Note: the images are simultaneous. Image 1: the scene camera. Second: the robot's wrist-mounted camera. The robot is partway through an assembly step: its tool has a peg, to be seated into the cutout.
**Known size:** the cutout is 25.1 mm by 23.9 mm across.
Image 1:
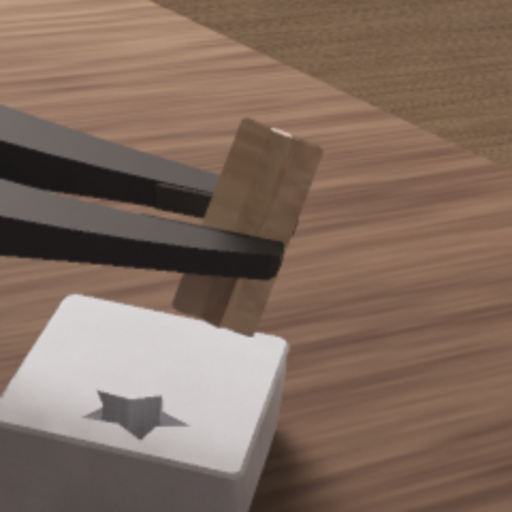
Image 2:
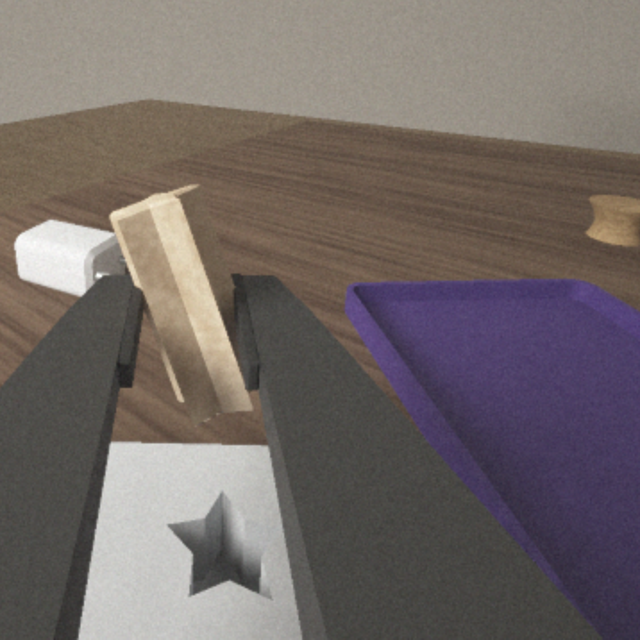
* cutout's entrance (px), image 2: (226, 544)
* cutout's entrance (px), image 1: (134, 413)
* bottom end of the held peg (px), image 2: (222, 398)

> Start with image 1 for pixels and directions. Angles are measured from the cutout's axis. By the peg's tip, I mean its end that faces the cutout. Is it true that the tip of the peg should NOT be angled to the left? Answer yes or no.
yes
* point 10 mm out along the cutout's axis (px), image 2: (227, 508)

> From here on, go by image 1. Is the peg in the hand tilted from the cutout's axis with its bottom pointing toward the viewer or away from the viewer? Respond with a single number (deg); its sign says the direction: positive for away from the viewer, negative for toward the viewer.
-18

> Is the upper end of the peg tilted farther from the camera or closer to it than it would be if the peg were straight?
farther
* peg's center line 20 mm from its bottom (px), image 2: (192, 313)

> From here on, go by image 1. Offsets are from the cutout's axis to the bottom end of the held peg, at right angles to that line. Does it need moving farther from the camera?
Yes.

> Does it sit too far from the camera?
No.
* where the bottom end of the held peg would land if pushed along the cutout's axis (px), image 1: (193, 425)
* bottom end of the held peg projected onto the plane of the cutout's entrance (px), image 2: (220, 488)
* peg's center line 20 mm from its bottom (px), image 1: (240, 236)
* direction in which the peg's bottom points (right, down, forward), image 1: [-0.36, 0.93, -0.08]
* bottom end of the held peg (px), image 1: (208, 321)
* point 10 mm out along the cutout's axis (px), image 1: (139, 372)

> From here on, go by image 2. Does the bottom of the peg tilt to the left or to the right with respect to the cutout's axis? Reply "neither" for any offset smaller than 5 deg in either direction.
right

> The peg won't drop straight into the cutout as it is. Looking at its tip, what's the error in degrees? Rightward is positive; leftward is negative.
+20°

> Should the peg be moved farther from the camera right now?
No

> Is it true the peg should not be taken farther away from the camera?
Yes

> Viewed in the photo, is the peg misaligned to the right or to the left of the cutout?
Left

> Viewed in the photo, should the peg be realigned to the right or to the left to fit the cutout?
Right
